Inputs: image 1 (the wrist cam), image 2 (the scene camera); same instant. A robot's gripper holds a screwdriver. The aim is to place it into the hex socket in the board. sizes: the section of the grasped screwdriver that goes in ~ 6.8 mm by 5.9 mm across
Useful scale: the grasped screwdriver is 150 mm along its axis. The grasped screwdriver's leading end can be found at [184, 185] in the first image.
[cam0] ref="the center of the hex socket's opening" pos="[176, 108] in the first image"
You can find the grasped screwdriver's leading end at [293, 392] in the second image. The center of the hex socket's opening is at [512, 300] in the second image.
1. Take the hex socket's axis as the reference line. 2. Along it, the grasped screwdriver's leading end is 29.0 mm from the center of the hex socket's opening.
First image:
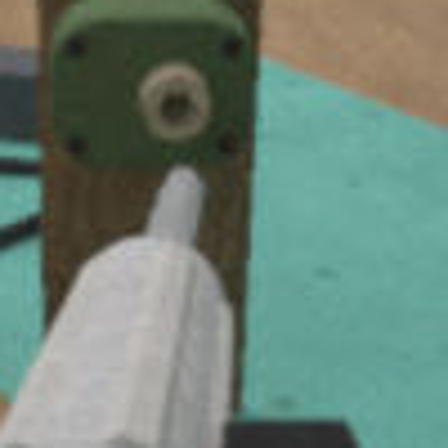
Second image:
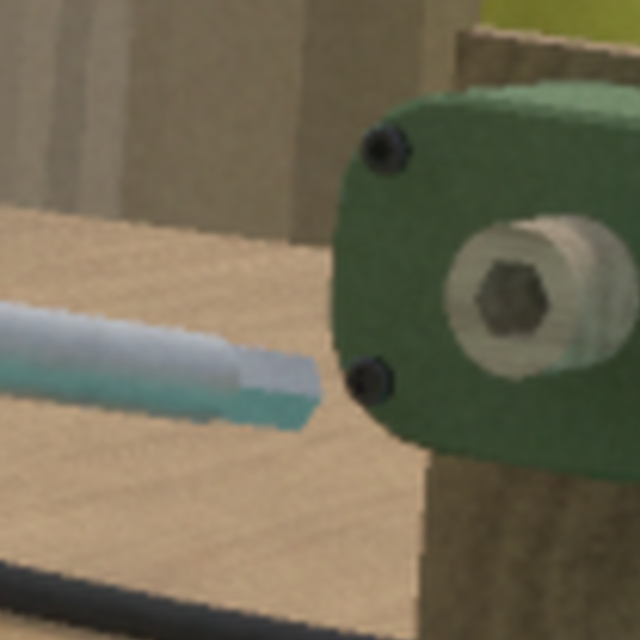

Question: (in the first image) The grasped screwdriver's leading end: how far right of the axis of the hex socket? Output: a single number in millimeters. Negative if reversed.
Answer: -1.2
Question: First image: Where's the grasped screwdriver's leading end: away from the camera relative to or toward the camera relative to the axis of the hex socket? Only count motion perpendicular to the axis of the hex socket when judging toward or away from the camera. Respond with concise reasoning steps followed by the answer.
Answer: The first image: leading end at [184, 185], hex socket at [176, 108]
The second image: leading end at [293, 392], hex socket at [512, 300]
Let g be the gap along the axis, d the offset away from the first image's camera, and s the offset to the right in the first image
s ≈ -1.2 mm
In the first image it looks 13.0 mm out along the axis: 0.3 g + 0.95 d + 0.01 s = 13.0
In the second image it looks 17.2 mm out along the axis: 0.55 g + 0.05 d - 0.83 s = 17.2
Solving: g = 29.1 mm, d = 4.5 mm
Answer: Away
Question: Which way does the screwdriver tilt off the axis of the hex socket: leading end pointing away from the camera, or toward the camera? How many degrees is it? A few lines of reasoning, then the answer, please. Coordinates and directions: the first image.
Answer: Leading end at [184, 185]
50 mm back along its center line: [167, 247]
If it were straight, that would be at [207, 315]
The difference has a component of 69.5 px toward the camera
At about 6.78 px/mm, that's 69.5 / 6.78 = 10.3 mm
Its rear end leans asin(10.3 / 50) = 12° that way, so its leading end points away from the camera
Answer: Away, 12°
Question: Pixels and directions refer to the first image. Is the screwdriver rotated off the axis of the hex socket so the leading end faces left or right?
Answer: Right
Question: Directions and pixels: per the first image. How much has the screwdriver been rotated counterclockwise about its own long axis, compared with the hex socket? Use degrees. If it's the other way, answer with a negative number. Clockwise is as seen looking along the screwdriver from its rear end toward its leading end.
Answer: 0
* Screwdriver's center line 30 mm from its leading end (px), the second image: [15, 351]
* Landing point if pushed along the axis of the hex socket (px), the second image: [505, 356]
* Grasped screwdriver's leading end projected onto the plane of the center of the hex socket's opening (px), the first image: [174, 132]
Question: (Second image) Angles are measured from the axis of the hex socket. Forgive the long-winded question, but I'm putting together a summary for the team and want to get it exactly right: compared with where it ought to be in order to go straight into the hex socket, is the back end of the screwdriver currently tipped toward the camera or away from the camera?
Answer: Away
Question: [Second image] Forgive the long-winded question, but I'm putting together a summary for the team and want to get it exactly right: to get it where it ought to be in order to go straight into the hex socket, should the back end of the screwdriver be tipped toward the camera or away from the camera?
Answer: Toward
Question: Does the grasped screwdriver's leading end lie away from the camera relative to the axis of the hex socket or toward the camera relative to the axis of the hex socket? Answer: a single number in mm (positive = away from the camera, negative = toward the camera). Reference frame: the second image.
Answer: 1.5
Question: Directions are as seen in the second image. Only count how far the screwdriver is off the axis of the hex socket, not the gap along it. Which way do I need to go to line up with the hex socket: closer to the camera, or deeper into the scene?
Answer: Closer to the camera.
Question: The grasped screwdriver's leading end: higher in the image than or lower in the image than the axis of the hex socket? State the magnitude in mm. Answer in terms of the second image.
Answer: Lower, 4.4 mm
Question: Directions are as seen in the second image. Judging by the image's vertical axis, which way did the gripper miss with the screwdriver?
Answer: Down
